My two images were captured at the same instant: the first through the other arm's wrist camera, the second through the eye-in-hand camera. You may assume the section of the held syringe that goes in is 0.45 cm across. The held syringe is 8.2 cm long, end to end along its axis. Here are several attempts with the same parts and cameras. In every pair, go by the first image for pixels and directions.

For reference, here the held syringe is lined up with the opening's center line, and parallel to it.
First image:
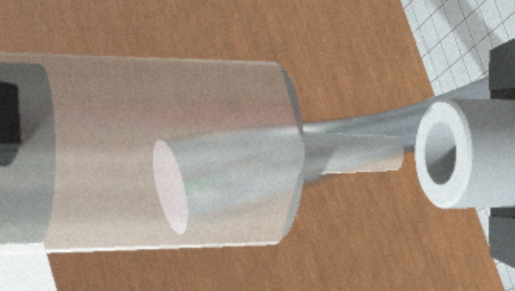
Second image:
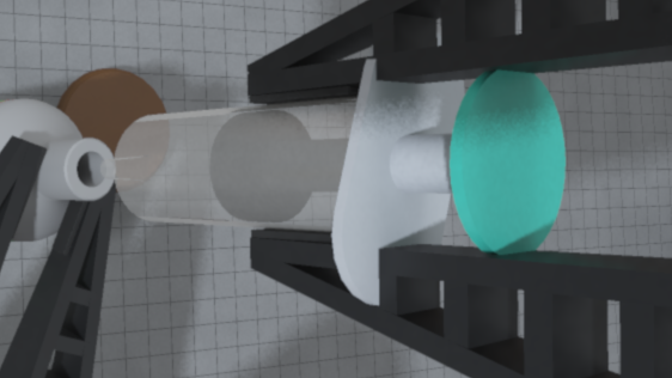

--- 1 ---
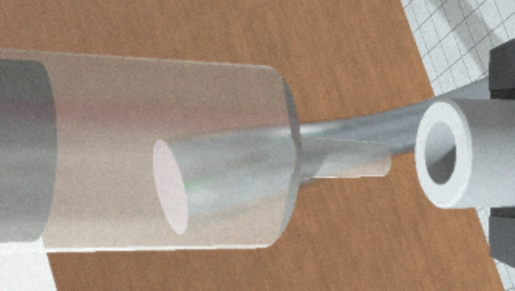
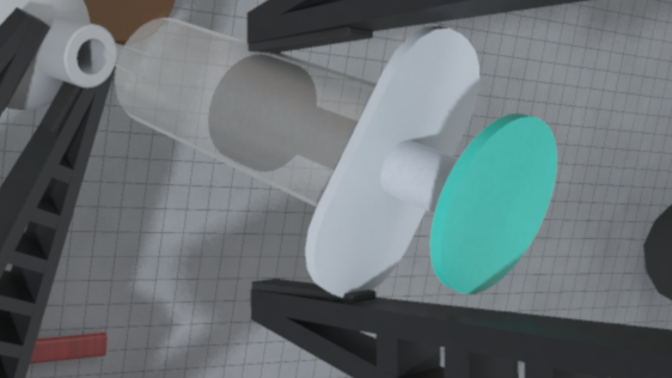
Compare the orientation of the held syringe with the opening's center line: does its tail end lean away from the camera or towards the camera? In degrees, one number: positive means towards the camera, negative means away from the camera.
+4
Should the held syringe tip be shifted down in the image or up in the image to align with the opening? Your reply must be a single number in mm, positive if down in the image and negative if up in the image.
-0.7
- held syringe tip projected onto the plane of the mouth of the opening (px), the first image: (432, 159)
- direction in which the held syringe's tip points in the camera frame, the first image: [0.88, 0.02, 0.48]

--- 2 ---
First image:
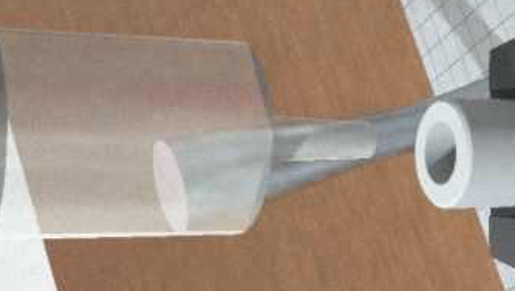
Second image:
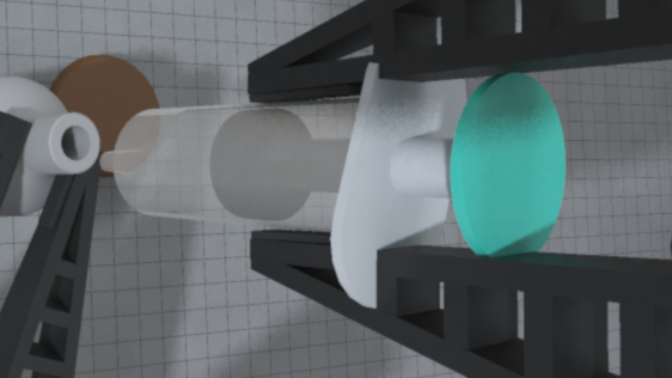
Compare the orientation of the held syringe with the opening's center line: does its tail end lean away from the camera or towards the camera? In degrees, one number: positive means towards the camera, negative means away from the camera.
+1
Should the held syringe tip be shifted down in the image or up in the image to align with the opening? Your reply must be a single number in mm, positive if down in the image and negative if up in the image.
+1.4
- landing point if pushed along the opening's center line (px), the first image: (456, 140)
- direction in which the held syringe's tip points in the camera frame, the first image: [0.90, 0.01, 0.45]
